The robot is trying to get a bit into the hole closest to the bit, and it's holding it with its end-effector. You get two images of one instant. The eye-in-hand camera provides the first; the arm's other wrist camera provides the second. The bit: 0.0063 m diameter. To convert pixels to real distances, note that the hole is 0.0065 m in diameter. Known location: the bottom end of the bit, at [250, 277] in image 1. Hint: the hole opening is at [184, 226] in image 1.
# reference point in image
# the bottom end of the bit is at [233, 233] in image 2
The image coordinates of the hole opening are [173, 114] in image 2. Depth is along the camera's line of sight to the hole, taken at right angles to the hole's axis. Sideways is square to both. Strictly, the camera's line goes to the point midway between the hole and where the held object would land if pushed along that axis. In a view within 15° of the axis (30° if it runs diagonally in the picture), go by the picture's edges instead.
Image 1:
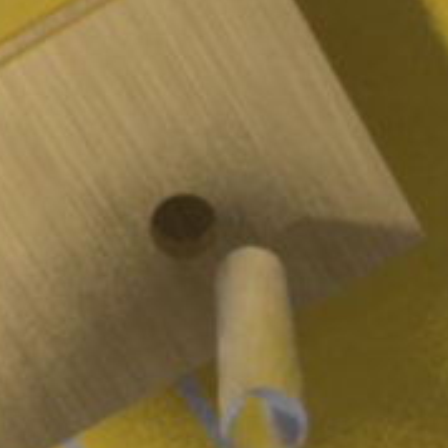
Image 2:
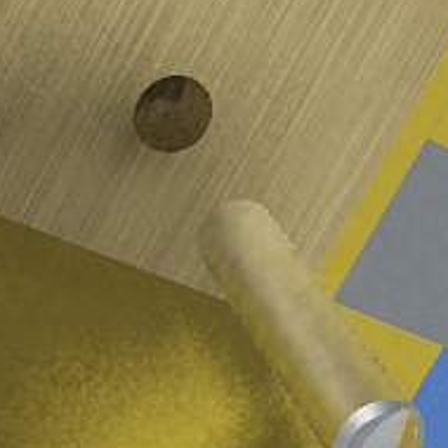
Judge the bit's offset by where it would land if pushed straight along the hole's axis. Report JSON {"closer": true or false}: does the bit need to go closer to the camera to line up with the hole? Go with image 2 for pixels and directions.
{"closer": true}

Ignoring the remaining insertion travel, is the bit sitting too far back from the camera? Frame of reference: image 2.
Yes.

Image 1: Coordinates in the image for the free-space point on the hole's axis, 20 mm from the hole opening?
[188, 291]

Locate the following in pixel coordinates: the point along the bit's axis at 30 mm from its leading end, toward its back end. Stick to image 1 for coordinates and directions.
[263, 425]

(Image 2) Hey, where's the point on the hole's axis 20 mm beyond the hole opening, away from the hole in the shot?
[270, 219]

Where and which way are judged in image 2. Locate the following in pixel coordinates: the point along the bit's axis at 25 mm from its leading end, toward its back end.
[349, 400]

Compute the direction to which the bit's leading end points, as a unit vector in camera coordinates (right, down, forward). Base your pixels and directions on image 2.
[-0.41, -0.48, 0.78]

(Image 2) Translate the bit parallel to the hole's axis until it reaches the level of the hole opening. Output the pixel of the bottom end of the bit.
[187, 180]

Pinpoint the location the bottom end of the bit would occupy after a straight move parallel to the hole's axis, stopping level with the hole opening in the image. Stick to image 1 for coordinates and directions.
[243, 245]
